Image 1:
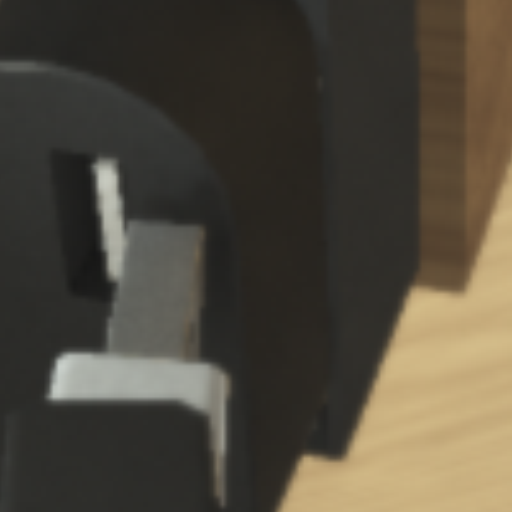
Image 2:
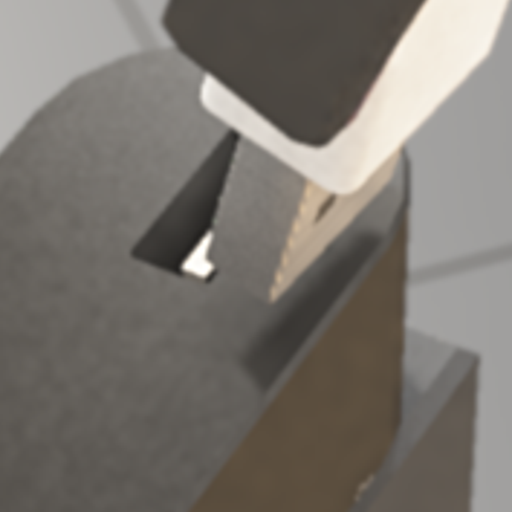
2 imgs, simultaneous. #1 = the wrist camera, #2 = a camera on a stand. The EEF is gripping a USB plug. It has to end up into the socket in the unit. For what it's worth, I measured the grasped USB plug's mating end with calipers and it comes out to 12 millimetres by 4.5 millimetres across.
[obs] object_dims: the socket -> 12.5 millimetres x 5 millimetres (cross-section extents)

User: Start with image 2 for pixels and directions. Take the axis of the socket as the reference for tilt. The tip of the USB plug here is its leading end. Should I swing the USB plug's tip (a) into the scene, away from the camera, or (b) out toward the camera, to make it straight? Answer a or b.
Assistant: b

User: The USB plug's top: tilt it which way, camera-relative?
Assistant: Away from the camera.

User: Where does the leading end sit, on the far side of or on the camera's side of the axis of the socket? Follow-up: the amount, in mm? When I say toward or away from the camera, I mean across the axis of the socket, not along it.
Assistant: Camera's side, 4.0 mm

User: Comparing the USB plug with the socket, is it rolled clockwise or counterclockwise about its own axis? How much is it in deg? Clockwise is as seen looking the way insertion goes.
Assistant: Clockwise, 5 degrees

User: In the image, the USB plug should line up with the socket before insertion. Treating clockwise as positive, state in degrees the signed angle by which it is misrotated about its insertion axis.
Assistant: +5°

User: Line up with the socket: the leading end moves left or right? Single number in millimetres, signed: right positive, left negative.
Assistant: -4.0

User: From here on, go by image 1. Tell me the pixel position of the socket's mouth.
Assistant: (94, 230)

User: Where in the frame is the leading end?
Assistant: (165, 291)

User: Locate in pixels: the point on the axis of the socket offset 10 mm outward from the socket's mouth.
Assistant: (33, 338)

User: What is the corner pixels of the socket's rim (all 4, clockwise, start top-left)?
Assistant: (47, 147), (122, 161), (140, 308), (68, 294)

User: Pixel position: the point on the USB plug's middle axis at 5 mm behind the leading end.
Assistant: (155, 349)

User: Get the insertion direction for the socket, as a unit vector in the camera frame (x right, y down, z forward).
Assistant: [0.35, -0.48, 0.80]

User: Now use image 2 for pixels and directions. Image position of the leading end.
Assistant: (297, 219)

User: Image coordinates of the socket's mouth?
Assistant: (222, 201)

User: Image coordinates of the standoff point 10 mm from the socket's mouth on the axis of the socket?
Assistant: (222, 64)

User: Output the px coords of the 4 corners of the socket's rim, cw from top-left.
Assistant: (238, 118), (316, 148), (206, 287), (126, 255)

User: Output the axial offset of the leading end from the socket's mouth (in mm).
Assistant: 2.5 mm

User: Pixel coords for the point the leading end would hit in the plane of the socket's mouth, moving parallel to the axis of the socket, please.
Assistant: (296, 253)

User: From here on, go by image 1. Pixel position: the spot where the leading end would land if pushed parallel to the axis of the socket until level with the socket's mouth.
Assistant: (178, 264)

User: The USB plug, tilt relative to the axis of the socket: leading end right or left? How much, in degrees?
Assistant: Left, 13 degrees

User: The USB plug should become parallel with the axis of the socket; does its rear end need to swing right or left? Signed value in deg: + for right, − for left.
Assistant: -13
